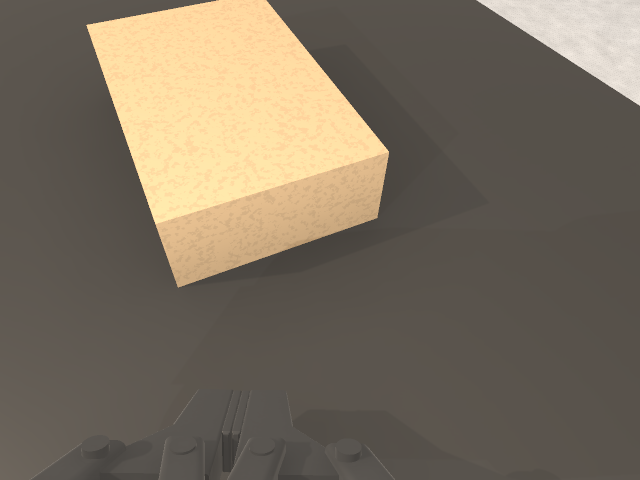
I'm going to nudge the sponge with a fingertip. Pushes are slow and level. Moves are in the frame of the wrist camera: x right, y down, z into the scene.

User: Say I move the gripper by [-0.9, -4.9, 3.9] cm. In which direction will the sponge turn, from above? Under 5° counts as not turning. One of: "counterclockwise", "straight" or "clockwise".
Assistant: straight

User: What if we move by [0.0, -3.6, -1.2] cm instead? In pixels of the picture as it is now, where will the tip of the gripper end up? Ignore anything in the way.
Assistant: [233, 248]

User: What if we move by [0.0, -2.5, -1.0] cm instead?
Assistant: [234, 299]
